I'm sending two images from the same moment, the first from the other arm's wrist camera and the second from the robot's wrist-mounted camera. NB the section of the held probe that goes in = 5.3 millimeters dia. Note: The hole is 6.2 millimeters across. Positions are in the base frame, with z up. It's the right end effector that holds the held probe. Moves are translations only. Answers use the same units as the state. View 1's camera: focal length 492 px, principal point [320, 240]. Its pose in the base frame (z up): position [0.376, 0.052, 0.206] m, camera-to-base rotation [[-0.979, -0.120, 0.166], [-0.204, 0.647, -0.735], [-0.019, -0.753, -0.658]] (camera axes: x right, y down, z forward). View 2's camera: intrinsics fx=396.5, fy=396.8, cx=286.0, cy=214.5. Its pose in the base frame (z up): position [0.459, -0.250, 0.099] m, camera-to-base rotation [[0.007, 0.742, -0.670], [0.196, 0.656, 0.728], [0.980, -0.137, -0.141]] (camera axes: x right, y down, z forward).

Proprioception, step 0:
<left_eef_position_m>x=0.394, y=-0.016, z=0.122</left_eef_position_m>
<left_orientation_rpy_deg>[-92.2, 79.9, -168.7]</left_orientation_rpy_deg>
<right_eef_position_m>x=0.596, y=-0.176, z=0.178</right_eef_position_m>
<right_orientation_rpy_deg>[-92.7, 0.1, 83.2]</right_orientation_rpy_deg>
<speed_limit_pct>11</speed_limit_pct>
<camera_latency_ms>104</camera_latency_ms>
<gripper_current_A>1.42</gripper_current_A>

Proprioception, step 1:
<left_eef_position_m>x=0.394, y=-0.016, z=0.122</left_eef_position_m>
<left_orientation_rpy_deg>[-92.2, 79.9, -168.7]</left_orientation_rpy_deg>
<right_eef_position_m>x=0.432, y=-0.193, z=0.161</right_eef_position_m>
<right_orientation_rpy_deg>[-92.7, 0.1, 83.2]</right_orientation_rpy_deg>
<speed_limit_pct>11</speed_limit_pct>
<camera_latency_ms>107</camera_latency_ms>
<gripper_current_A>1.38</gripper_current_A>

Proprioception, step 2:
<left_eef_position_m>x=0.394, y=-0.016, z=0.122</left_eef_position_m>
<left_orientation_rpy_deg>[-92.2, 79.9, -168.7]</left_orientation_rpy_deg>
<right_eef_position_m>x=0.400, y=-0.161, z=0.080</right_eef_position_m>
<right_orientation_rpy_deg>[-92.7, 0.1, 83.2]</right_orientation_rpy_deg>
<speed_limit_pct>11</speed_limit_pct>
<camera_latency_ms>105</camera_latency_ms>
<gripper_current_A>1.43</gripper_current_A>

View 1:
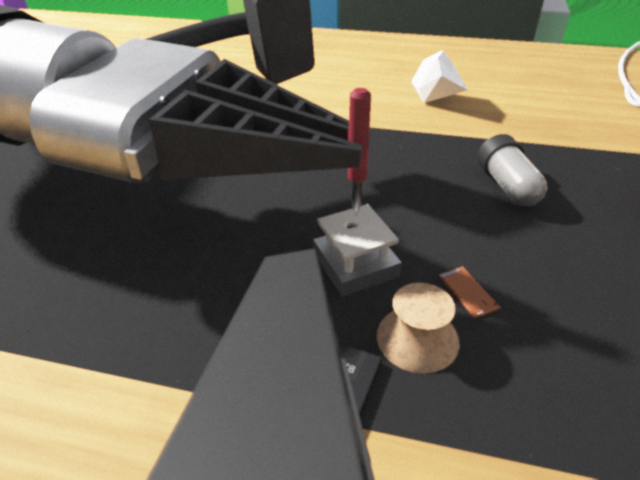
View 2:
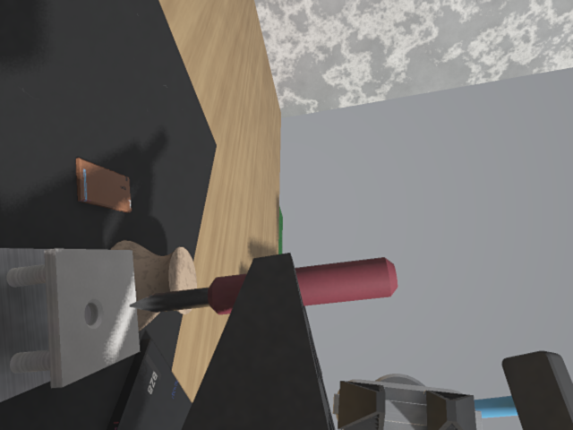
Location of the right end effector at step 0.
x=0.596, y=-0.176, z=0.178
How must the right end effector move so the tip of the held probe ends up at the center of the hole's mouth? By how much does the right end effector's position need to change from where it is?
x=0.003, y=-0.002, z=-0.009
